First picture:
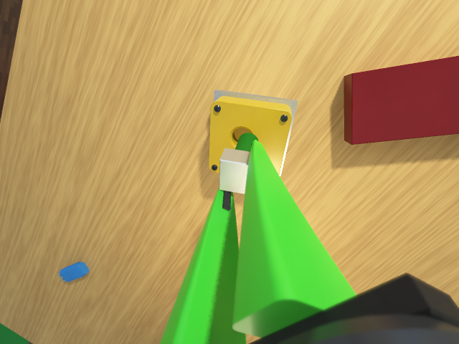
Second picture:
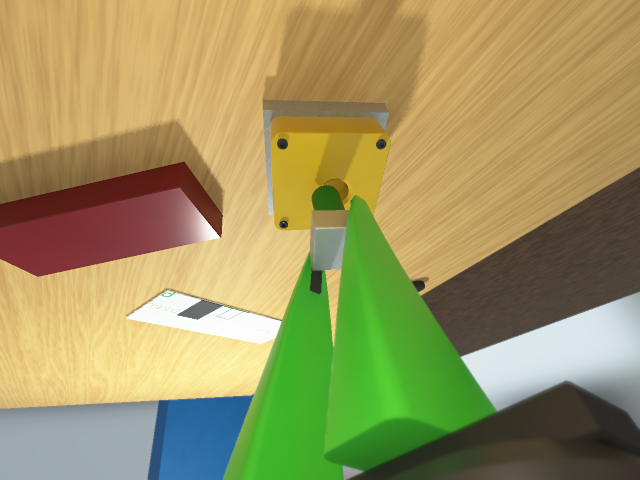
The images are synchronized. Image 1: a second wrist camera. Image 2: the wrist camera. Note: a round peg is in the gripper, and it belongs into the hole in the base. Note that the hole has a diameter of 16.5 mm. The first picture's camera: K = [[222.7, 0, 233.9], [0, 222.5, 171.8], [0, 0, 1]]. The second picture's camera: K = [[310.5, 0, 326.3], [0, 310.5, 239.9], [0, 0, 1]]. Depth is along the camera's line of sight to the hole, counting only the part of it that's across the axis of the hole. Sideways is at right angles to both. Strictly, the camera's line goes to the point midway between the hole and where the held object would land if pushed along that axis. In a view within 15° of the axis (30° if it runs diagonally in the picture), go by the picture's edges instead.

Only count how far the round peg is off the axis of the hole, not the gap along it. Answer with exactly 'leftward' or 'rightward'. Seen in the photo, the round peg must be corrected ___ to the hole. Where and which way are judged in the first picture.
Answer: leftward
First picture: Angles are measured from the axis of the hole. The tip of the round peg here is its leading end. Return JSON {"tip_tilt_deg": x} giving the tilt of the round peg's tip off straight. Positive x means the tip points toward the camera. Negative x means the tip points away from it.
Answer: {"tip_tilt_deg": 6}
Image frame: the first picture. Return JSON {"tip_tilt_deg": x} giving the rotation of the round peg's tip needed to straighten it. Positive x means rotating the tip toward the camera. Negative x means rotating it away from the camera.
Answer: {"tip_tilt_deg": -6}
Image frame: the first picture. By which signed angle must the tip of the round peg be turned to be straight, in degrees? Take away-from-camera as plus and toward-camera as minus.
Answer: +6°
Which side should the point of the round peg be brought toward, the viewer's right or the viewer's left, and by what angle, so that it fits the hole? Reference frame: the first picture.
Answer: The viewer's right, 3°
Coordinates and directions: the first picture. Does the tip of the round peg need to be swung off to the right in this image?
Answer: Yes.
